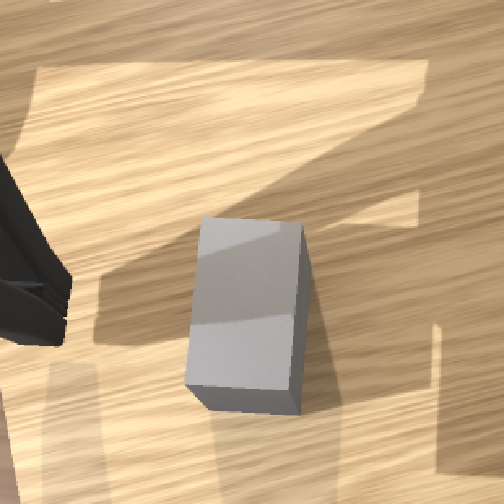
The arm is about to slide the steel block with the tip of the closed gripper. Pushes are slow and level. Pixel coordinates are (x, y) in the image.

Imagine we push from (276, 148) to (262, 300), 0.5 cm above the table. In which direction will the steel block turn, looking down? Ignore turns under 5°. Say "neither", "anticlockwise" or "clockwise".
neither
